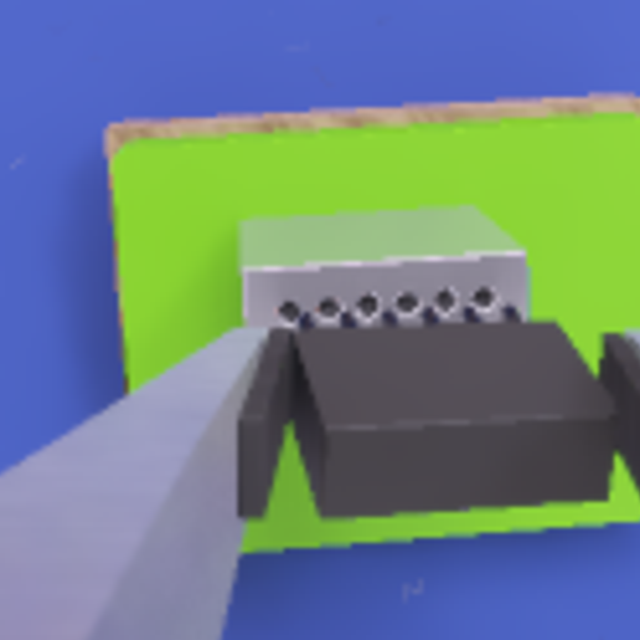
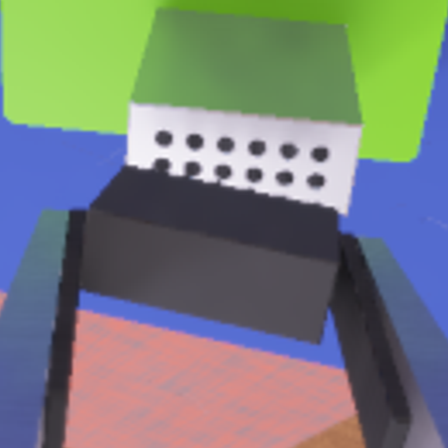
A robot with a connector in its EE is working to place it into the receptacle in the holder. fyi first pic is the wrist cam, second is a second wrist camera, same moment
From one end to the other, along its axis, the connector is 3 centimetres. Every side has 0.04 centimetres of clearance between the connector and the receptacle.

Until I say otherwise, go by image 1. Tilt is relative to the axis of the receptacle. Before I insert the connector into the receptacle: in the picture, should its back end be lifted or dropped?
Lifted
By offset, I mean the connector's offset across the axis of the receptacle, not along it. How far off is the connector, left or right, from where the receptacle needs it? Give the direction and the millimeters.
1 mm right
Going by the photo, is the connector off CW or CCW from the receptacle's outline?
It's off 4° CW.
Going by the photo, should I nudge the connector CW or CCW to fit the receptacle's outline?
Nudge it 4° CCW.
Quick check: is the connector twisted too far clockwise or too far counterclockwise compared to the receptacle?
clockwise
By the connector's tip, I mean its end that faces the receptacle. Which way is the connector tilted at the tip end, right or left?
Left
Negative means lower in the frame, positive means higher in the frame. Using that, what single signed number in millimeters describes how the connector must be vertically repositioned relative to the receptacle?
-1 mm
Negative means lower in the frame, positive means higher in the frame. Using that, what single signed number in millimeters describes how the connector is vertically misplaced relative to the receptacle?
+1 mm
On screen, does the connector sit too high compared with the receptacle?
Yes
